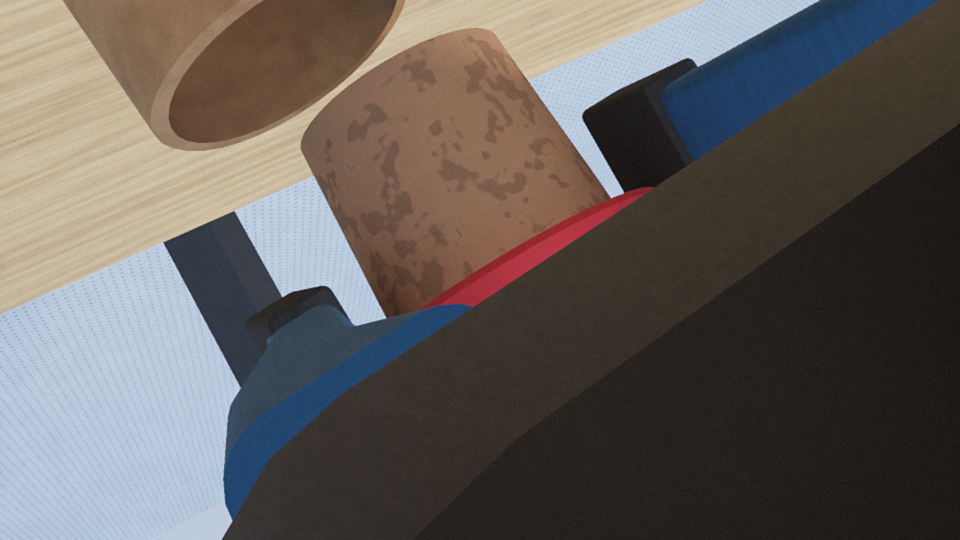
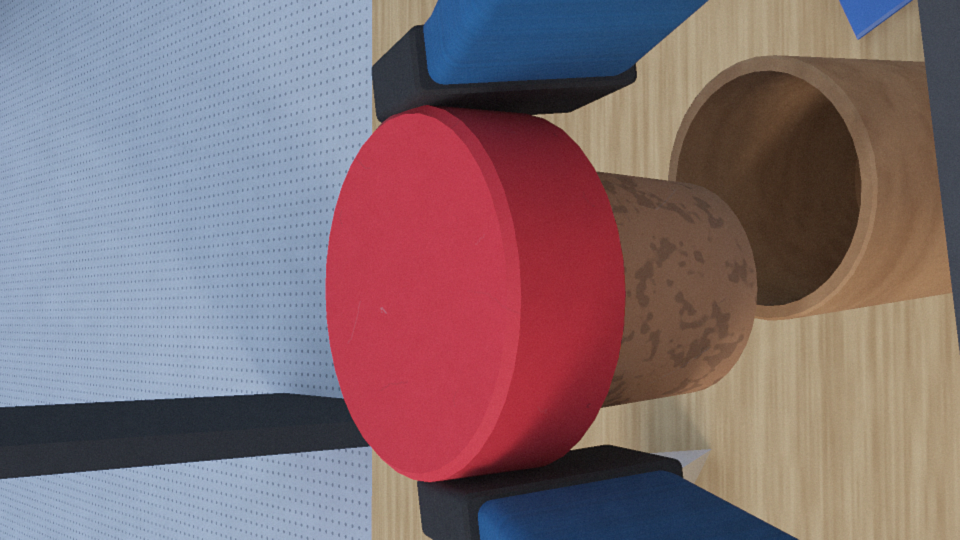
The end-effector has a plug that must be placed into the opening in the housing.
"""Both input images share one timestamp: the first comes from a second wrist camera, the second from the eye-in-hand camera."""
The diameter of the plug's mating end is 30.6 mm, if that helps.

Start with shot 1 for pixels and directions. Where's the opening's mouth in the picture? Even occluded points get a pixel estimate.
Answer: [287, 58]

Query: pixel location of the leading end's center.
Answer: [400, 97]

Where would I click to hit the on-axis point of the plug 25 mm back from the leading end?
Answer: [502, 266]

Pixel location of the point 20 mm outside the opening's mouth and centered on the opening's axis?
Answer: [385, 195]

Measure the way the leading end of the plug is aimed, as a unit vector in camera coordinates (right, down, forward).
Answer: [-0.51, -0.85, 0.15]

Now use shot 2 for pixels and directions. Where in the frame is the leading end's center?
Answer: [678, 287]

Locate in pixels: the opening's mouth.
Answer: [761, 189]

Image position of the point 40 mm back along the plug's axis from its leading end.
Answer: [422, 292]

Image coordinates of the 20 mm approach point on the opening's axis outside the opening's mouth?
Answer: [651, 195]

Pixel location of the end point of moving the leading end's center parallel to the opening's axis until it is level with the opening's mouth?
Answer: [716, 283]

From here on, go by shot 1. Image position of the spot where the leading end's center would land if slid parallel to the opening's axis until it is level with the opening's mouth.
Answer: [366, 51]

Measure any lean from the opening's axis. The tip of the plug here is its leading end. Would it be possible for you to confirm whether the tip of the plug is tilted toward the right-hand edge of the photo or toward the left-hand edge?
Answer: It is tilted toward the right-hand edge.

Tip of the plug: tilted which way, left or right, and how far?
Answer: 4.8° to the right

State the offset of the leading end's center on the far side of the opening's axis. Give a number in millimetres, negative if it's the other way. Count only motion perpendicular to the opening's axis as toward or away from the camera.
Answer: 12.8

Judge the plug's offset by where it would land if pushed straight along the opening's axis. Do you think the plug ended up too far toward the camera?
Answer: No

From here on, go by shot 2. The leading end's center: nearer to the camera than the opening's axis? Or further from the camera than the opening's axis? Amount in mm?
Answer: further, 9.3 mm

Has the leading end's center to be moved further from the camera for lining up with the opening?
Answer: no

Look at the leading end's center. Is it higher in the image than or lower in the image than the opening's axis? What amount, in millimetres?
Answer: lower, 12.0 mm

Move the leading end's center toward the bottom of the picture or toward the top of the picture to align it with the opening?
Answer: up
